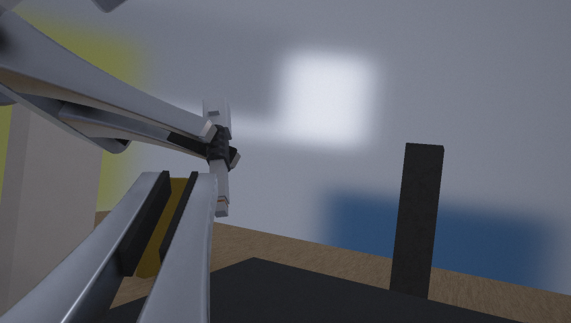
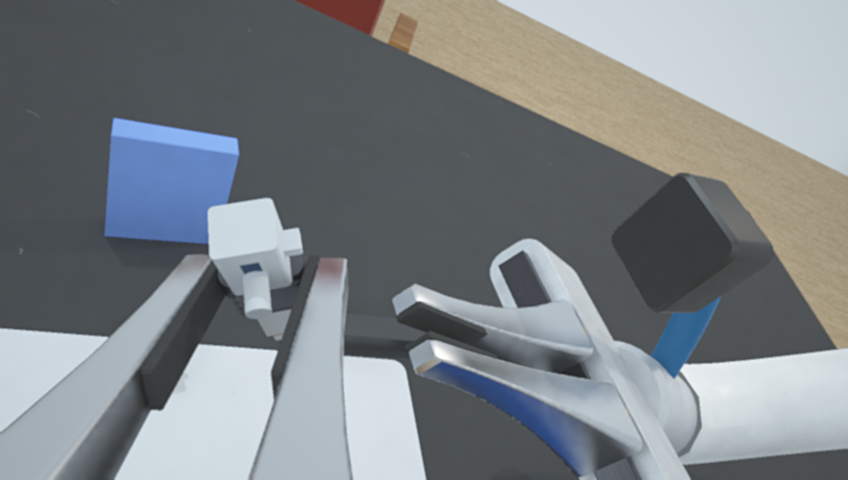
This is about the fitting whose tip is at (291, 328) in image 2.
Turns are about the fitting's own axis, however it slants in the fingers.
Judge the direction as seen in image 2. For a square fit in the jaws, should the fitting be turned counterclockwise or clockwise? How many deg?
13° clockwise
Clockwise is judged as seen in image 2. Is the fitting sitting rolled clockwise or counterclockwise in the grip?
Counterclockwise
